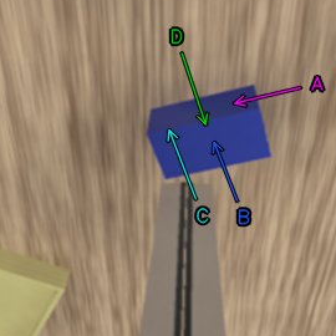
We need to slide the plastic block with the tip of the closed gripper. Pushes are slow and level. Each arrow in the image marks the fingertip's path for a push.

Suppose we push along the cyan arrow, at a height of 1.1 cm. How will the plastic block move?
It slides, and turns clockwise by about 35° (seen from above).
